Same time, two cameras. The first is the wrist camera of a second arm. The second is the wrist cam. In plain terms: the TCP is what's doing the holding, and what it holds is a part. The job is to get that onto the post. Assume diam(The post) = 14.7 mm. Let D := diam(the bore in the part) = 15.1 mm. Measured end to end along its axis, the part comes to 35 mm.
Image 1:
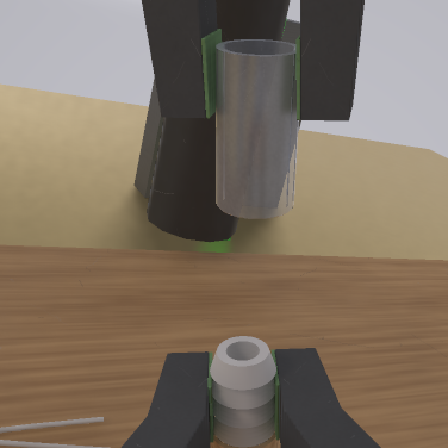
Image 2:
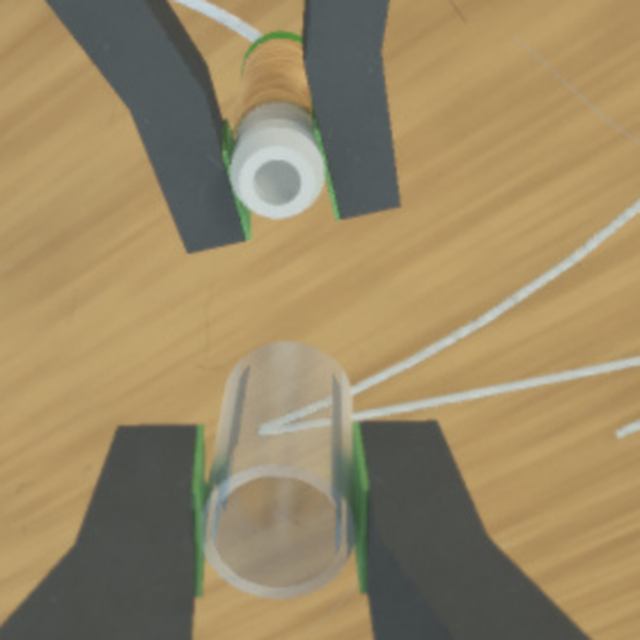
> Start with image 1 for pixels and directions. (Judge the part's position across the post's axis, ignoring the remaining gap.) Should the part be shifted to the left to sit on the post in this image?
Yes
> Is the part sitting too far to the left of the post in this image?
No
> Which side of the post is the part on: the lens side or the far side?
the far side
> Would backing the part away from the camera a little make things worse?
Yes
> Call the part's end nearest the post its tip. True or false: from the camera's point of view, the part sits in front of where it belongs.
False
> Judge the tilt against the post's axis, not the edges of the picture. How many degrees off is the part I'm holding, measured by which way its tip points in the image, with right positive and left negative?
-2°
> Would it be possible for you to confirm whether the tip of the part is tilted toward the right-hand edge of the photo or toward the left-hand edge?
It is tilted toward the left-hand edge.
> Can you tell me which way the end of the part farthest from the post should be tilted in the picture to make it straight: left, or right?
Left
